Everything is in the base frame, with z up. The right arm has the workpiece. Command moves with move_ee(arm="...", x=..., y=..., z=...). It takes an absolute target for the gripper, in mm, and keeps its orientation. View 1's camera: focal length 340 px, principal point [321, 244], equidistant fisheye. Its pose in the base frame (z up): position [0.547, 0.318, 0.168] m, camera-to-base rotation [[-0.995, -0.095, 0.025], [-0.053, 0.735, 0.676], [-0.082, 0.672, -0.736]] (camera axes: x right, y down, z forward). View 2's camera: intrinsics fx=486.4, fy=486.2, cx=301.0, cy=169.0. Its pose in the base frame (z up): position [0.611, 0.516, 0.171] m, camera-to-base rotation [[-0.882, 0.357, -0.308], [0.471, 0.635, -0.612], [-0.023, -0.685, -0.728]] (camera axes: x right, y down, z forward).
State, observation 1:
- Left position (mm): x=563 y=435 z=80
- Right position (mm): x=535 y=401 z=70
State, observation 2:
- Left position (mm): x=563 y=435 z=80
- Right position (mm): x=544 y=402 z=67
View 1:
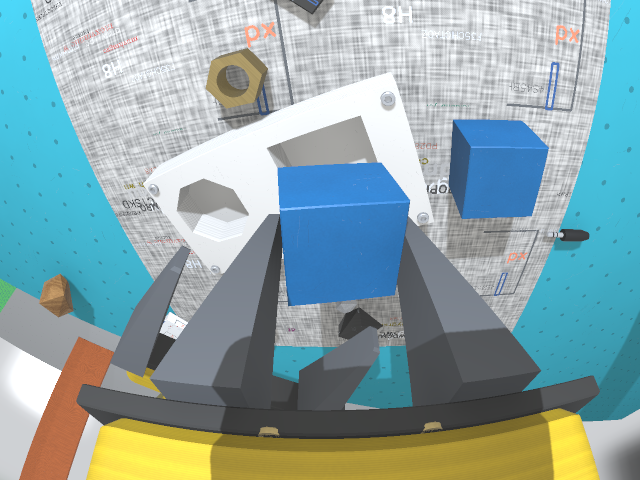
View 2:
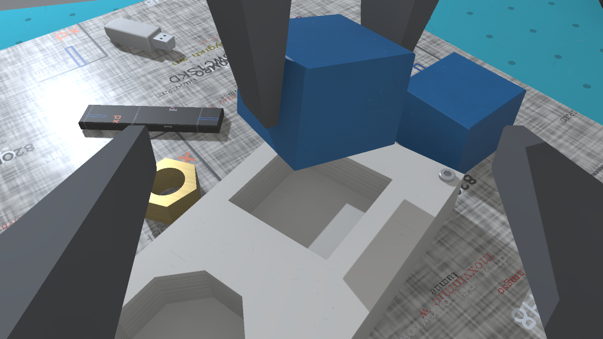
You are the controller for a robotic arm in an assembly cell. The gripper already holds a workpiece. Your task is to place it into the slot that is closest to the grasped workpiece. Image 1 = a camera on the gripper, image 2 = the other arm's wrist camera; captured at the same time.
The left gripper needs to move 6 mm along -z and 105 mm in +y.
move_ee(arm="left", x=563, y=540, z=74)
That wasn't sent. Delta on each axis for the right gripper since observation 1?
x=9 y=1 z=-3
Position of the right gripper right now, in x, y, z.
x=544 y=402 z=67
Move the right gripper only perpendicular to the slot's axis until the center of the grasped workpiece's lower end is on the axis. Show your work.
Now at x=544 y=402 z=67
Move by x=2 y=1 z=0
x: 544 + 2 = 546
y: 402 + 1 = 403
z: 67 + 0 = 67
Answer: move_ee(arm="right", x=546, y=403, z=67)
